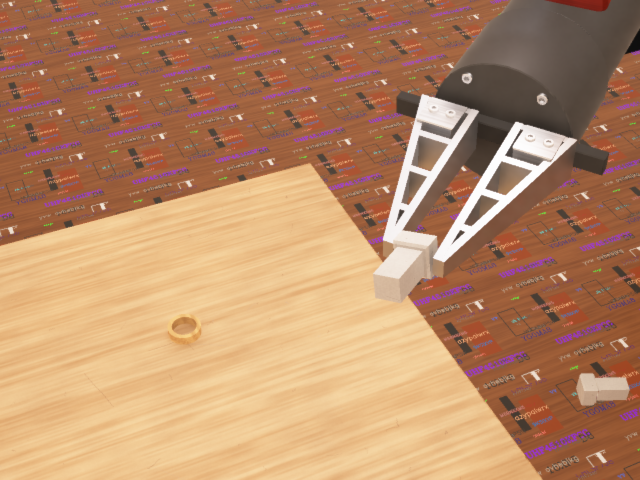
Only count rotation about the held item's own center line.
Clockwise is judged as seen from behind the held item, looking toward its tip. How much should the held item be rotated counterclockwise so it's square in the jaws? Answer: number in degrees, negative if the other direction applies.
11.3
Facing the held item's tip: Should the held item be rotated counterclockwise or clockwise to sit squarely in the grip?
clockwise
